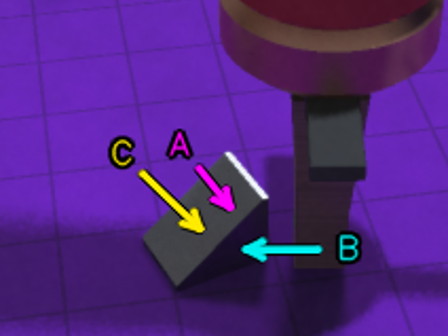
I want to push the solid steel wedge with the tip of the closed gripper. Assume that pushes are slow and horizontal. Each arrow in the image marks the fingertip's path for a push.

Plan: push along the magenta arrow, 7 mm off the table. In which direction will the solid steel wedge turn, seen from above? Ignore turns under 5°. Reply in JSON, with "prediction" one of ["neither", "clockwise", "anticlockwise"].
{"prediction": "clockwise"}
